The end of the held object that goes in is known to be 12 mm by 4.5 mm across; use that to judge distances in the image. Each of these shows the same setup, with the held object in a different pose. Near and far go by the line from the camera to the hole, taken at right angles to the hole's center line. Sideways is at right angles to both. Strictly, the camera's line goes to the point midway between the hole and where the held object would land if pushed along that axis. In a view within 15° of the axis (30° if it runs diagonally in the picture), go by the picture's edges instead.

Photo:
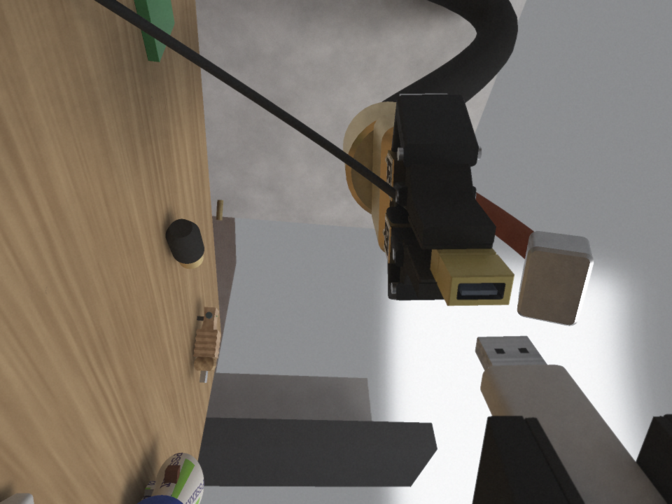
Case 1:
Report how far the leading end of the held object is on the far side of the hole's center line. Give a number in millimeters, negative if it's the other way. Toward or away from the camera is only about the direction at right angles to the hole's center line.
4
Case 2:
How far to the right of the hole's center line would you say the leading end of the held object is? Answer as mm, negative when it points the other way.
-2
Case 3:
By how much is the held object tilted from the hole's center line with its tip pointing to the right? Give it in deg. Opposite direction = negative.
0
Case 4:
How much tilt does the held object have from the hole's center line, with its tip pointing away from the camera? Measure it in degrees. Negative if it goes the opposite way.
-1
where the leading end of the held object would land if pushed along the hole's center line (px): (479, 306)
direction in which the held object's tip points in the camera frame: [-0.02, -0.42, 0.91]

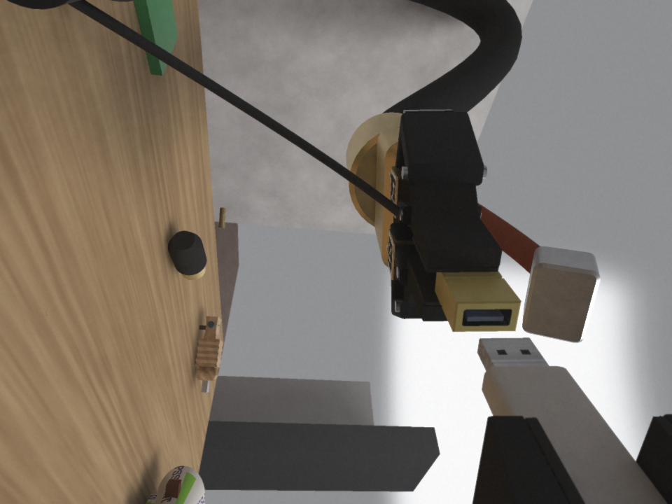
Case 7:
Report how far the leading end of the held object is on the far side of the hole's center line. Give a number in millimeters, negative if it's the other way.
0
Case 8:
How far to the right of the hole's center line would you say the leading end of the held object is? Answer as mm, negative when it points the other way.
0
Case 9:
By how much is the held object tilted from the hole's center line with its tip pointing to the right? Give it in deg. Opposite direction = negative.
0
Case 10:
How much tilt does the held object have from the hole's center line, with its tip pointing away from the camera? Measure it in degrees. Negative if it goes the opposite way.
0
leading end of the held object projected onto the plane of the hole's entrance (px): (486, 317)
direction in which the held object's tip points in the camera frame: [0.00, -0.41, 0.91]

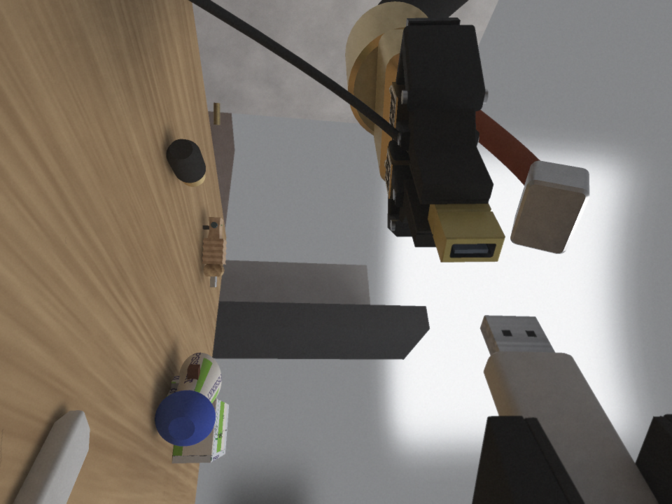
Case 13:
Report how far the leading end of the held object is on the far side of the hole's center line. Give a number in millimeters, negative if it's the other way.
-3
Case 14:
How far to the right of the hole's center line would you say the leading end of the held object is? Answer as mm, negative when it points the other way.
1
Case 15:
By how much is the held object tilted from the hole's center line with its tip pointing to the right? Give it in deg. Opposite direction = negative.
-2
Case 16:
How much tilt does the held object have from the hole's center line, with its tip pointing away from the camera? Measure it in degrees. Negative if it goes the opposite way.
3
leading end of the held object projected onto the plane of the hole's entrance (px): (474, 243)
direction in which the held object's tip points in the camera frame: [-0.01, -0.58, 0.81]

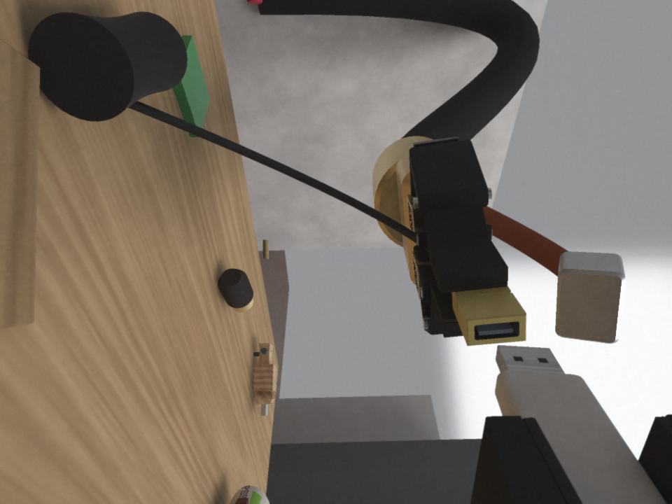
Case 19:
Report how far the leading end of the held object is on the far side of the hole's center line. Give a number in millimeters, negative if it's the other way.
-7
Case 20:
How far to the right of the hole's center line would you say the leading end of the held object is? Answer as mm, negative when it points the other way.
3
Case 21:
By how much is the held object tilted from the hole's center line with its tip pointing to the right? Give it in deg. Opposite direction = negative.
2
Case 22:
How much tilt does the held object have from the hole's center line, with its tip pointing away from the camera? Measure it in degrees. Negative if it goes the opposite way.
4
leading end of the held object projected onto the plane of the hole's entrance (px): (496, 309)
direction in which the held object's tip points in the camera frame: [0.13, -0.35, 0.93]

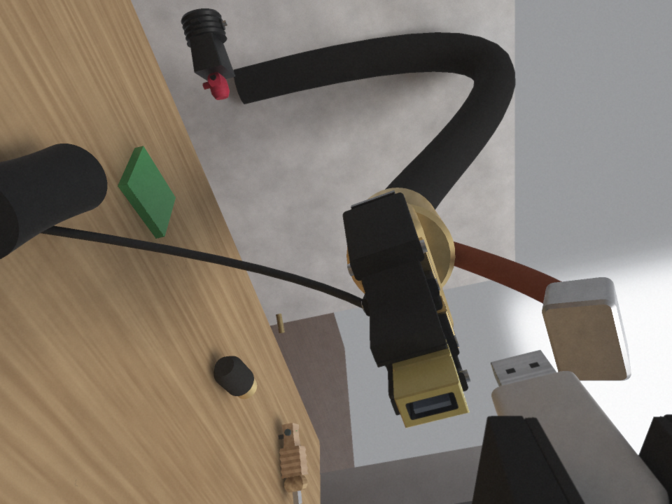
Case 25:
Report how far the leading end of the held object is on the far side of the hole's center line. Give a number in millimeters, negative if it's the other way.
-5
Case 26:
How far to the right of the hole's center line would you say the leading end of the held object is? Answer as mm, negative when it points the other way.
23
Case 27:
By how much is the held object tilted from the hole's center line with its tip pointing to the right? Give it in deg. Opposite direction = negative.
0
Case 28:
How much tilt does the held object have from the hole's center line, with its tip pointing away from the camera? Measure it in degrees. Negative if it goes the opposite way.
0
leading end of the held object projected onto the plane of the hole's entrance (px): (517, 363)
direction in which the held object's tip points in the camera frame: [0.11, -0.27, 0.96]

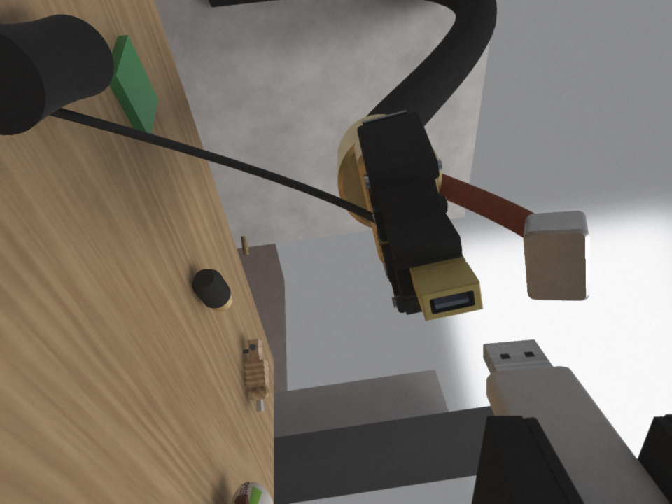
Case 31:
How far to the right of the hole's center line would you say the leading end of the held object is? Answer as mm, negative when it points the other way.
7
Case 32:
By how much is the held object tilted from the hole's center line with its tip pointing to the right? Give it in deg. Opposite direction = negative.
1
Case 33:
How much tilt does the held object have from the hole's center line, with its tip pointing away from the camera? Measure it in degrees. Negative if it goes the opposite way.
3
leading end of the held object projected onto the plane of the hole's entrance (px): (479, 300)
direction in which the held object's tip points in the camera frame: [0.04, -0.38, 0.92]

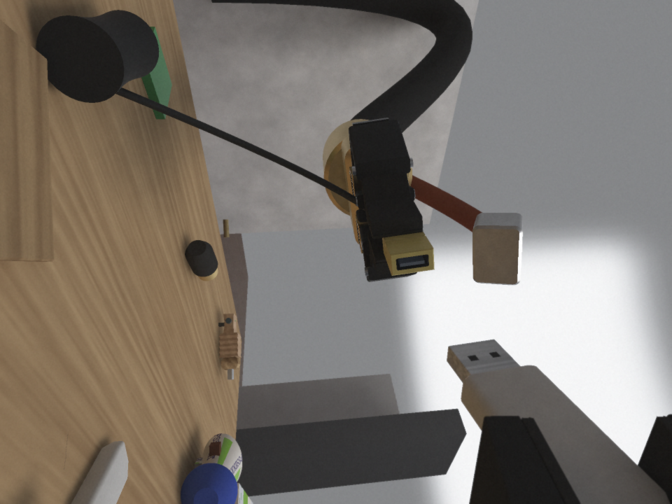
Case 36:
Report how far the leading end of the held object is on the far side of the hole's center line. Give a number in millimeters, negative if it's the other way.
-8
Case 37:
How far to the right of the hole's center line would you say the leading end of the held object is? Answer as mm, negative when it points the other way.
4
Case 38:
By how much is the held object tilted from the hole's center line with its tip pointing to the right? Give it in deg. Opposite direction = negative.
-9
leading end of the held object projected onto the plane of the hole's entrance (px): (412, 242)
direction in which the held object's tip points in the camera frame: [-0.21, -0.38, 0.90]

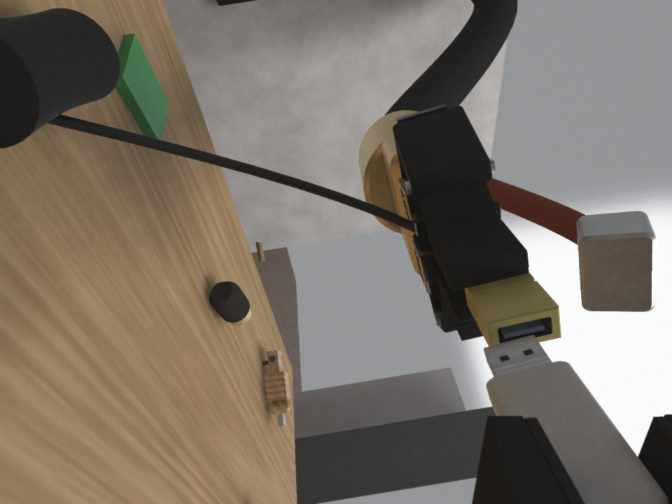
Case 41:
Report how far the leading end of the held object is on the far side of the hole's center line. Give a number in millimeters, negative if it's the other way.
0
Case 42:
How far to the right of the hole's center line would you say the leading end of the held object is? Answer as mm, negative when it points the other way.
-5
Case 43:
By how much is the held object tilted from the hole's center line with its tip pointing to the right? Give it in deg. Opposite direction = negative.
1
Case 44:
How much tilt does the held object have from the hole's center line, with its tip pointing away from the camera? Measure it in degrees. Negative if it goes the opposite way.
3
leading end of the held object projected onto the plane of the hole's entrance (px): (506, 341)
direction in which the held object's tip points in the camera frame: [0.05, -0.39, 0.92]
